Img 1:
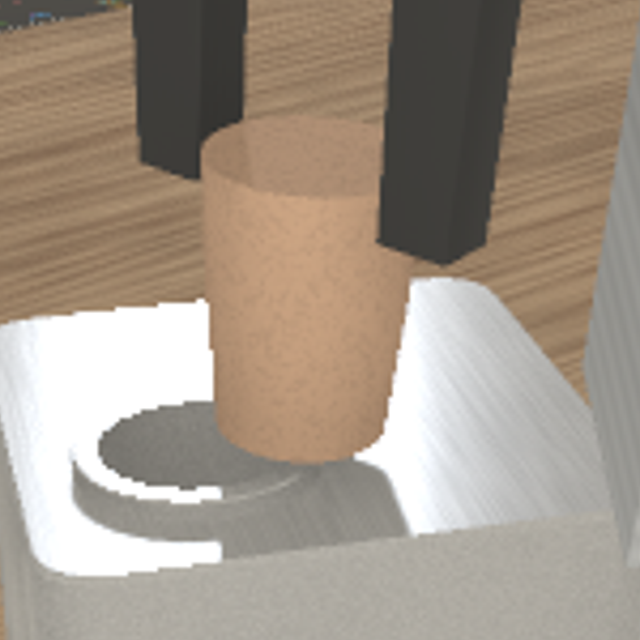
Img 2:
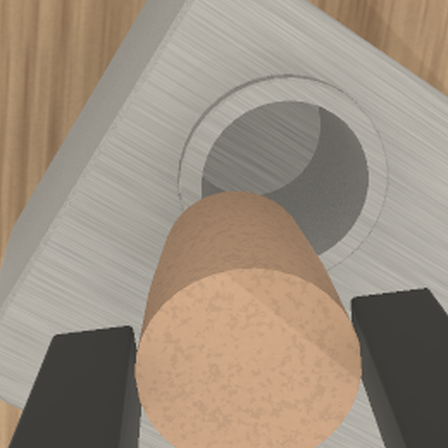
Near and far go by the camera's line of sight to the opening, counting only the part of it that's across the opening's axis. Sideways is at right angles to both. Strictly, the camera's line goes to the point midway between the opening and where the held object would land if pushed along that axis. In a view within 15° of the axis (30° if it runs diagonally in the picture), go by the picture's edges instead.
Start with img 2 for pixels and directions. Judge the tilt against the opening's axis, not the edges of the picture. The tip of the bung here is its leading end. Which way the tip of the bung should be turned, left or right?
It should be turned to the left.

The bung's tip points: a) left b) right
b

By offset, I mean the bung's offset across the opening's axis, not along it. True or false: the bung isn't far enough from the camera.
False

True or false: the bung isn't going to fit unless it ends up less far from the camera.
True

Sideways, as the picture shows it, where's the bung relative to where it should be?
Too far left
